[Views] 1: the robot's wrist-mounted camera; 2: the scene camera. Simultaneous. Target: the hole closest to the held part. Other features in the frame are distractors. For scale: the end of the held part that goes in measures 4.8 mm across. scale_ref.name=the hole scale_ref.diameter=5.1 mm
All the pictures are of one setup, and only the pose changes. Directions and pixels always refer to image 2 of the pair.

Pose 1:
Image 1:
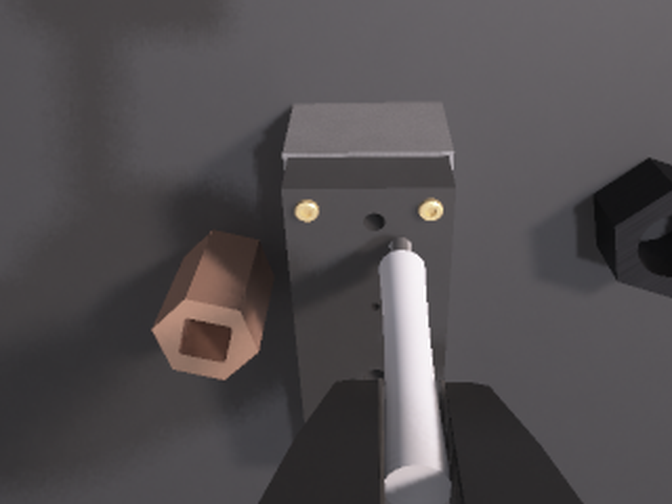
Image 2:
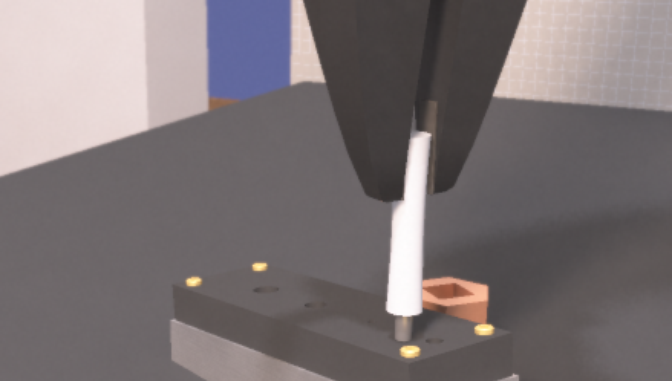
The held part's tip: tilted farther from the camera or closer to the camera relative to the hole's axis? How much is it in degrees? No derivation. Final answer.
3 degrees farther

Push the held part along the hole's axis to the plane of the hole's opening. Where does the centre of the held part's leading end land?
(403, 340)

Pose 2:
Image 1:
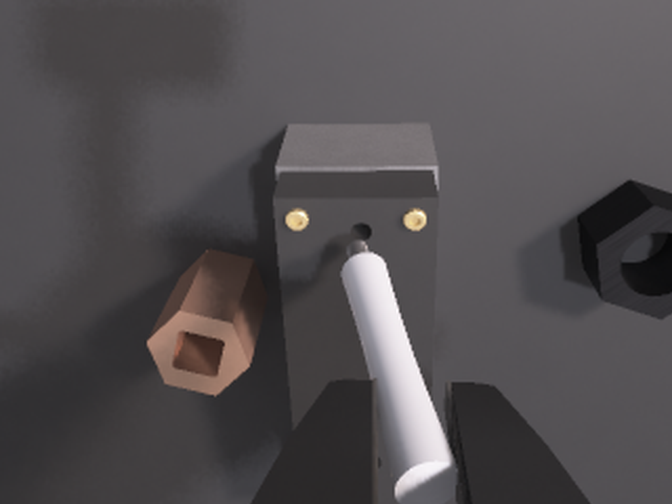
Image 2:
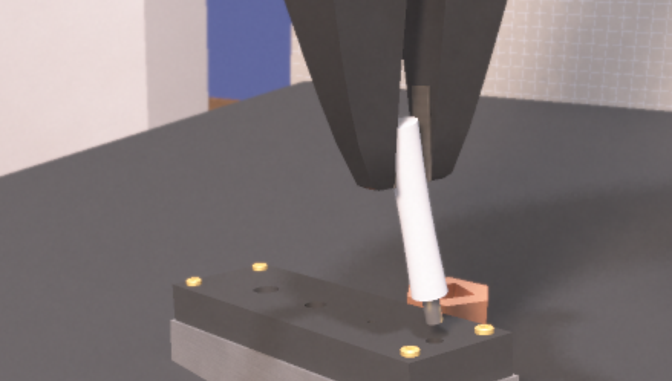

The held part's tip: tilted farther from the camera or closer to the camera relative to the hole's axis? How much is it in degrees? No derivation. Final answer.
8 degrees farther

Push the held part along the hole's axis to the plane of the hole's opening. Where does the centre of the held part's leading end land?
(434, 339)

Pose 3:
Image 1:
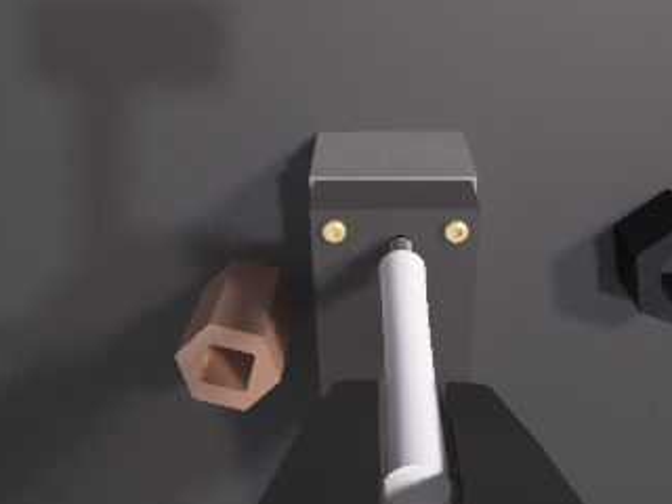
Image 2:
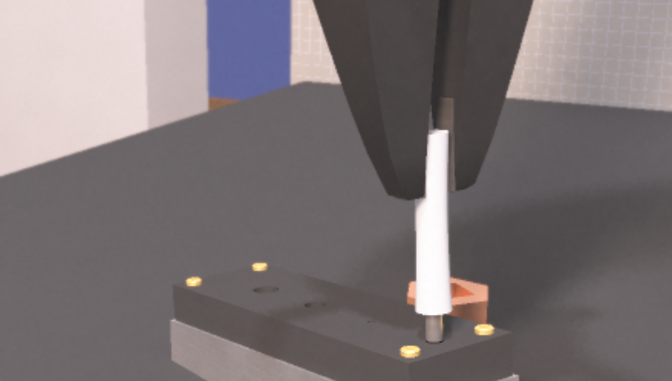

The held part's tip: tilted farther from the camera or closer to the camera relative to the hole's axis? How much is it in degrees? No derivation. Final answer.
0 degrees

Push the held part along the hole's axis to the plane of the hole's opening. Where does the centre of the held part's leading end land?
(434, 341)

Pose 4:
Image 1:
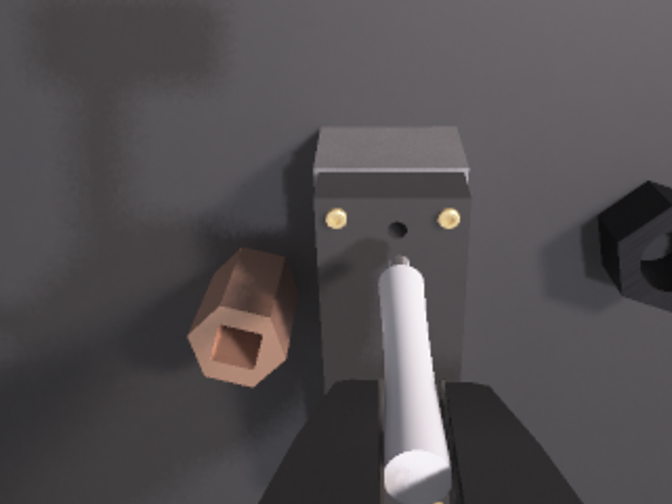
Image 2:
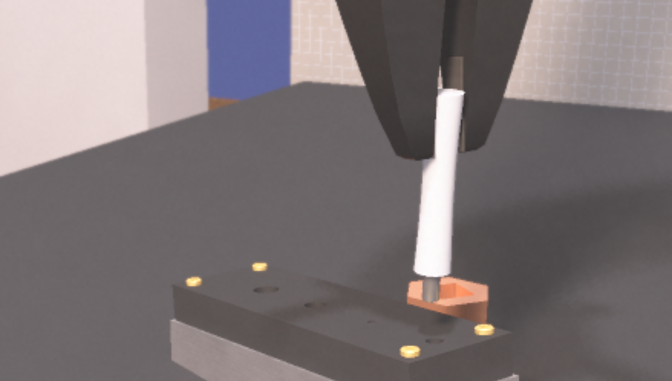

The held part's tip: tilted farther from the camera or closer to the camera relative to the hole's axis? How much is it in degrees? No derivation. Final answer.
5 degrees farther

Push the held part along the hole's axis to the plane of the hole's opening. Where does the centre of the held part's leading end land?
(431, 340)
